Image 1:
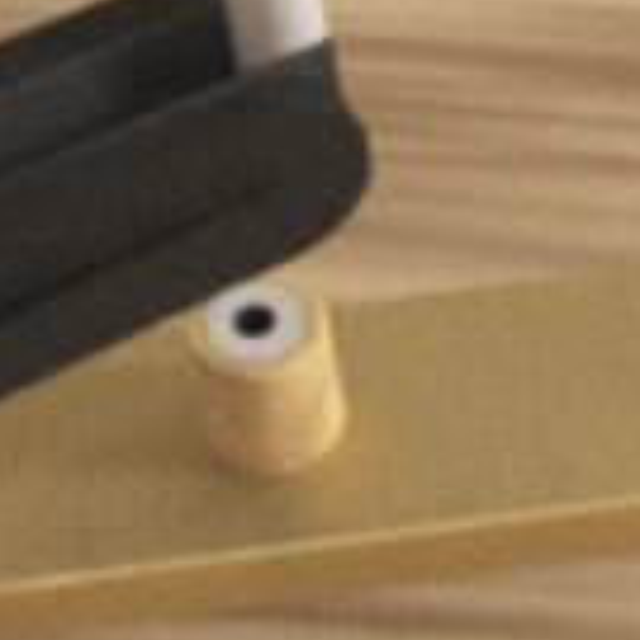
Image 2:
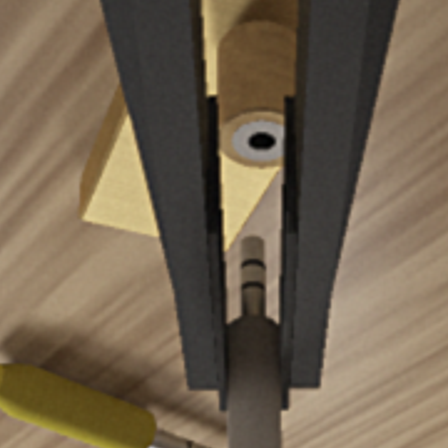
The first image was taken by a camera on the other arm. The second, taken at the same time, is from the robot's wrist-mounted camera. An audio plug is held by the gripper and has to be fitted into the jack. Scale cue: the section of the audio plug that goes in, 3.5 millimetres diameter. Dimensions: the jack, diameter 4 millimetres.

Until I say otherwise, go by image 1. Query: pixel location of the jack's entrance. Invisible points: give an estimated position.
(254, 321)
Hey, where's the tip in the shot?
(313, 220)
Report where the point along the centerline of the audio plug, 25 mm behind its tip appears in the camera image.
(276, 20)
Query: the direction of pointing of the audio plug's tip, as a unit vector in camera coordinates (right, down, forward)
[-0.04, 0.48, 0.88]
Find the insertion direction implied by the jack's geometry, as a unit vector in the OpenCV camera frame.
[-0.04, 0.48, 0.88]
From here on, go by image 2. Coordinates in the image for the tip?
(252, 240)
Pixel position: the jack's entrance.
(261, 141)
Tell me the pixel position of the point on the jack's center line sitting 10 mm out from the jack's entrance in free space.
(262, 202)
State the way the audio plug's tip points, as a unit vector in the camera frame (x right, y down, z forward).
[-0.02, -0.93, 0.36]
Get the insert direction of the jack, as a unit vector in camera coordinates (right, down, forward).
[-0.02, -0.93, 0.36]
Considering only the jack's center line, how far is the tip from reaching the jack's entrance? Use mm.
11.5 mm
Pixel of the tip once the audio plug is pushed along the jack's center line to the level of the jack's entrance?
(251, 171)
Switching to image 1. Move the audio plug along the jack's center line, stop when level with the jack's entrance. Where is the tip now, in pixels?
(327, 301)
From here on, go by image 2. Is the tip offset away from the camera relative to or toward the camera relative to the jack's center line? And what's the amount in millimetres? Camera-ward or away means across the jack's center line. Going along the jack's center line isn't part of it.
Away, 6.5 mm
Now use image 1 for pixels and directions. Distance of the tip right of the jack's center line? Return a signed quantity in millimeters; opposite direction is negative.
6.7
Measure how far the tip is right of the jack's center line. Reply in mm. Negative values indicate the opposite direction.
6.7
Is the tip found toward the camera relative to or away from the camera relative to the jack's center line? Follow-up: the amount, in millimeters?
Away, 0.7 mm
